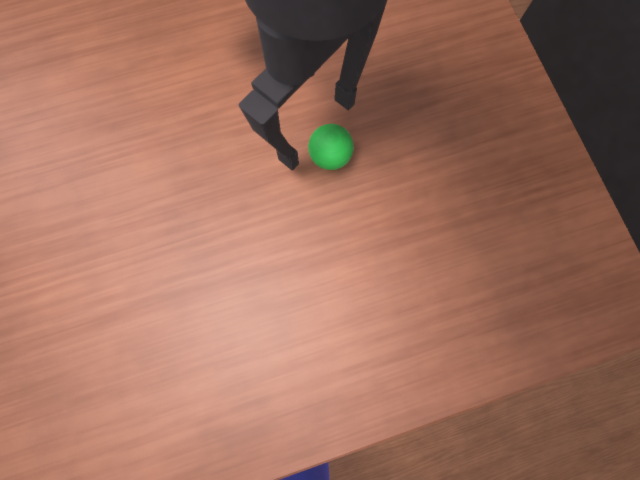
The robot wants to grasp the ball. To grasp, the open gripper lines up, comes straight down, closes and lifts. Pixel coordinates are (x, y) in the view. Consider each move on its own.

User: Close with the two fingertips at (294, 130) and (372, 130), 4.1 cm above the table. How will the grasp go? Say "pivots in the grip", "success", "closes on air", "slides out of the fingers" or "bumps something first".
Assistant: closes on air

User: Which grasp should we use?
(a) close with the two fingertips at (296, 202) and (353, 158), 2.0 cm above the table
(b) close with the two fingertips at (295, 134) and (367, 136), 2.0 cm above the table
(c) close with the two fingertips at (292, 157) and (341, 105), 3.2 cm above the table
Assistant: (b)

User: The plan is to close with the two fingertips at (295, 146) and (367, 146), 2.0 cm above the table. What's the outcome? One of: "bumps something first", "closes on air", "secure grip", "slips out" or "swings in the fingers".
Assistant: secure grip

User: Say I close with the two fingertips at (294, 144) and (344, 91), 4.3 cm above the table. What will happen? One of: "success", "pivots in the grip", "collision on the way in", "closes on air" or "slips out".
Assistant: closes on air

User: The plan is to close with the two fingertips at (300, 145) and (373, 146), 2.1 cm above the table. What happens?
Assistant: It's held firmly, and lifts cleanly.

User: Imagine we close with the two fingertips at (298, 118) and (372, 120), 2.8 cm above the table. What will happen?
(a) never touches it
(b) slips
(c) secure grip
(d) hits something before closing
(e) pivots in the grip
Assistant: b
